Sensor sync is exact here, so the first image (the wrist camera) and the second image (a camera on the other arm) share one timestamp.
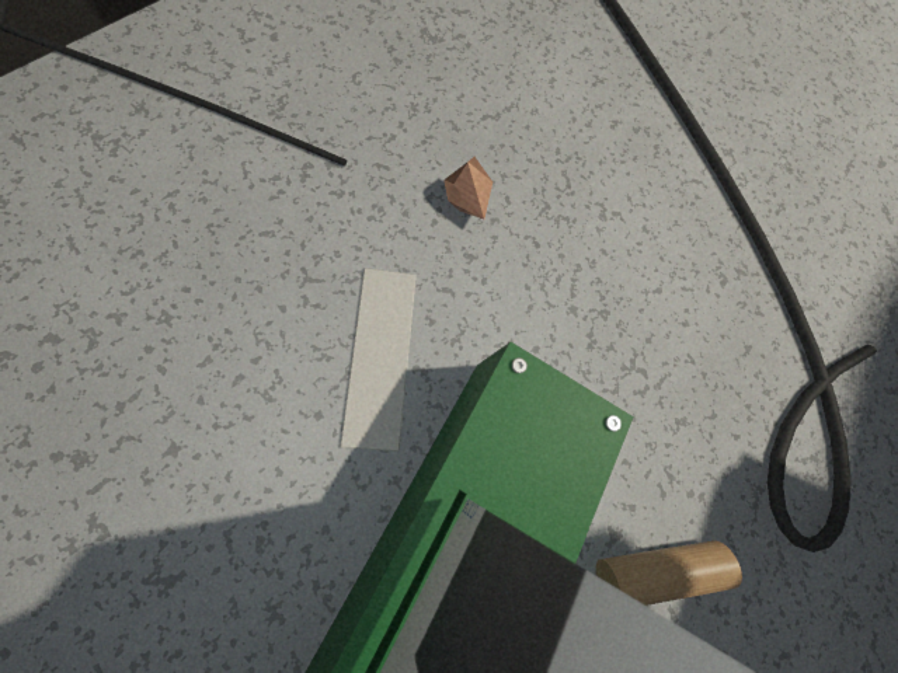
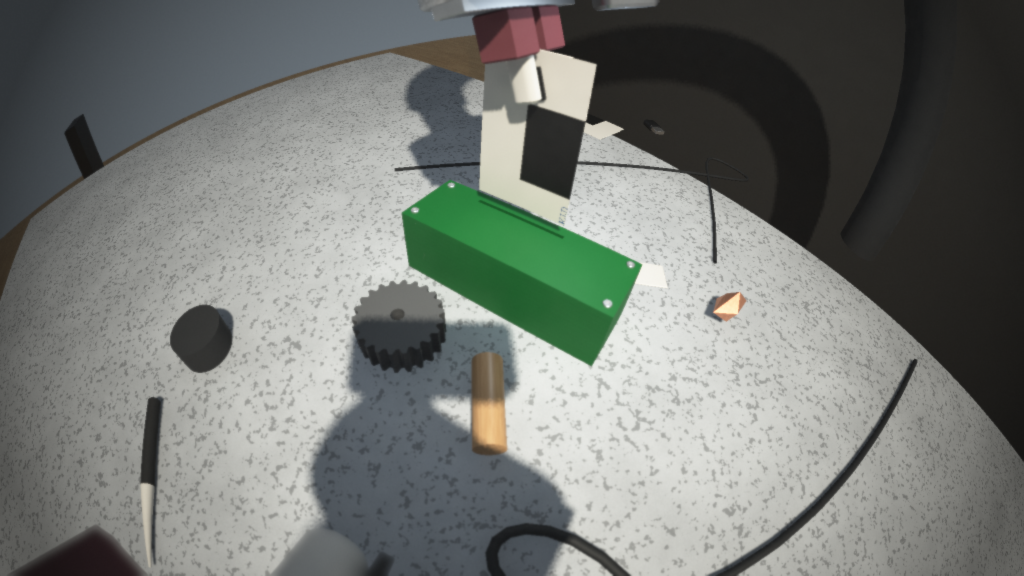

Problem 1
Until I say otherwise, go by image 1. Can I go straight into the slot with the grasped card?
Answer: Yes. It's lined up and straight, so guide it straight in.
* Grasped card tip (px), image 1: (412, 611)
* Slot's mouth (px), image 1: (409, 597)
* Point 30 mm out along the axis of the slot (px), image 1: (423, 659)
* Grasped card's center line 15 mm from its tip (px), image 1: (420, 642)
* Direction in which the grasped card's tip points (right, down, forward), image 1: [-0.17, 0.27, 0.95]
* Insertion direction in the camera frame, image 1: [-0.16, 0.27, 0.95]
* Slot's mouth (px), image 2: (519, 218)
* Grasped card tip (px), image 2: (520, 206)
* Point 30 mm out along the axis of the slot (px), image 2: (524, 171)
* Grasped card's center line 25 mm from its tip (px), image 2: (524, 166)
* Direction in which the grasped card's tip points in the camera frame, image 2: [-0.08, 0.68, 0.73]
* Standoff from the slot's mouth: 8 mm
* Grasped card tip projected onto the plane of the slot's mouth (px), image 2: (518, 218)
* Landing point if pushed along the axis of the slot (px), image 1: (409, 598)
